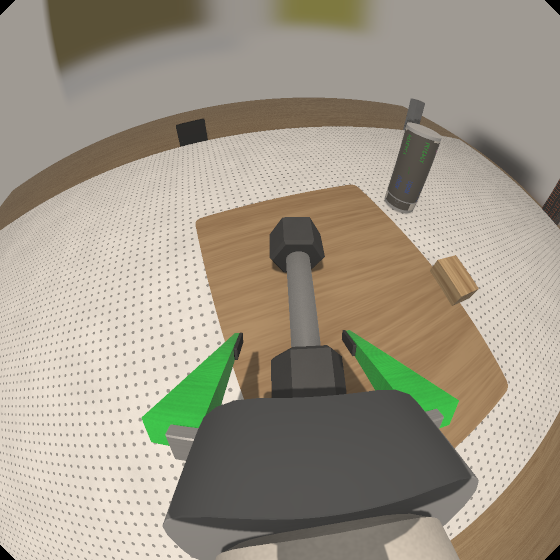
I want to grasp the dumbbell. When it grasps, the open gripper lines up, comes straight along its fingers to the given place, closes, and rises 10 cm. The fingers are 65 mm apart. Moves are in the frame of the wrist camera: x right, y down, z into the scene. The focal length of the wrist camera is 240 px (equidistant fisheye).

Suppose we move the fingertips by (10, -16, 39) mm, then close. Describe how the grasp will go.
The fingers miss it, and close on air.

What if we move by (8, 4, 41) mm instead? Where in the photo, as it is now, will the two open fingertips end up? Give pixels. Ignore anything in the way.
(260, 330) and (338, 327)

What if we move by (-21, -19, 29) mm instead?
(221, 303) and (306, 302)

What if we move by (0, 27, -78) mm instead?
(217, 448) and (382, 439)

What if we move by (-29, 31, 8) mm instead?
(207, 373) and (297, 374)

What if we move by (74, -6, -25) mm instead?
(368, 334) and (453, 325)

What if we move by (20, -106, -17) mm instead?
(273, 167) and (374, 172)

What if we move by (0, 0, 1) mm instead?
(243, 337) and (341, 334)
